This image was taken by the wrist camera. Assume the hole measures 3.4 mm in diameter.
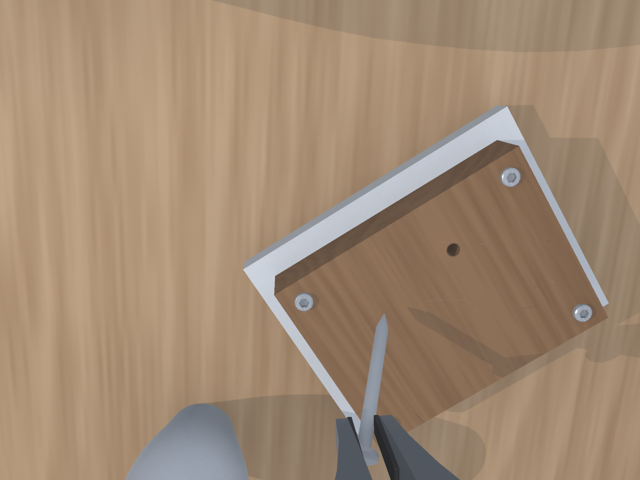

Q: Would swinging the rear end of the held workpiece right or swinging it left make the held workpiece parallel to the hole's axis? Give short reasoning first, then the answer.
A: Tip at (384, 314)
30 mm back along its center line: (367, 423)
If it were straight, that would be at (408, 371)
The difference has a component of 35.3 px left
At about 4.79 px/mm, that's 35.3 / 4.79 = 7.4 mm
Its rear end leans asin(7.4 / 30) = 14° that way, so its tip points right
=> right

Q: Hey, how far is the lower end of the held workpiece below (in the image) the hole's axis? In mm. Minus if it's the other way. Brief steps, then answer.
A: Tip at (384, 314), hole at (453, 250)
Gap along the axis ≈ 5.4 mm
Pushed straight in, it lands at (380, 306)
Its miss has a component of 55.1 px toward the bottom of the picture
Scale that way ≈ 3.7 px/mm
Offset = 55.1 / 3.7 = 14.9 mm
=> 14.9

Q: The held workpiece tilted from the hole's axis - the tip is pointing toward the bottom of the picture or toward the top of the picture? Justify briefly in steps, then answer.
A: Tip at (384, 314)
30 mm back along its center line: (367, 423)
If it were straight, that would be at (408, 371)
The difference has a component of 63.0 px toward the bottom of the picture
At about 4.33 px/mm, that's 63.0 / 4.33 = 14.5 mm
Its rear end leans asin(14.5 / 30) = 29° that way, so its tip points toward the top of the picture
=> up
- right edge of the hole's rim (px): (460, 250)
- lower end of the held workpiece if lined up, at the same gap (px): (459, 256)
